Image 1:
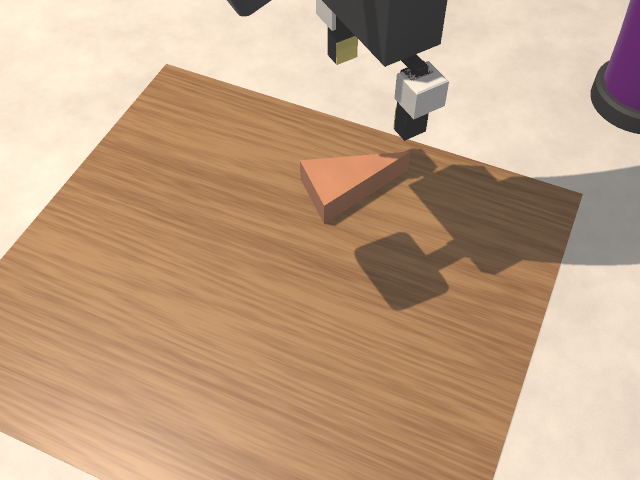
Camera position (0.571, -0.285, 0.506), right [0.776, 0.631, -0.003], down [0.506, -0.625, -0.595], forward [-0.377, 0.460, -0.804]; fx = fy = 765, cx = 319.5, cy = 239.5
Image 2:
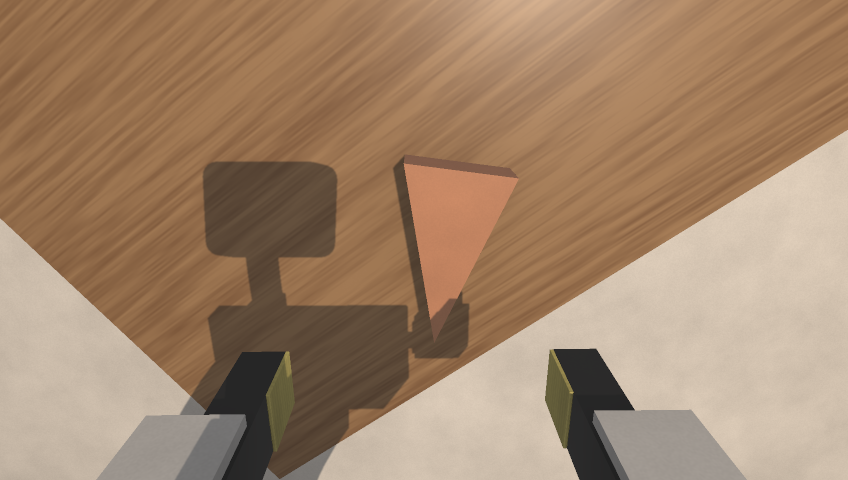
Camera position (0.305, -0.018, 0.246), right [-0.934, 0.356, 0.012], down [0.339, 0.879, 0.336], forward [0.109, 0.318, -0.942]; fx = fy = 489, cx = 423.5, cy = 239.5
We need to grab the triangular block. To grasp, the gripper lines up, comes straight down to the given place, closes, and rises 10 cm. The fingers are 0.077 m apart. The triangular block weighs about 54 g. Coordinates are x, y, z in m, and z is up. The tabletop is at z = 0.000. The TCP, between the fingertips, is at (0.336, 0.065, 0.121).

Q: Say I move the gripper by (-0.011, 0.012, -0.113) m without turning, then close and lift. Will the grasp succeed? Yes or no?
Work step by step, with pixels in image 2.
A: Open fingertips: (373, 260) and (520, 259)
Their height above the table: 0.008 m
Way in: clear.
The fingers overlap it by 0.017 m from their tips.
Width at the pads: 0.028 m
Once gripped, the pads press on it about 15° from head-on.
Weight: about 54 g
Center of mass: (450, 225), 0.020 m horizontally from the middle of where it's gripped
The pads can hold that.
Answer: Yes
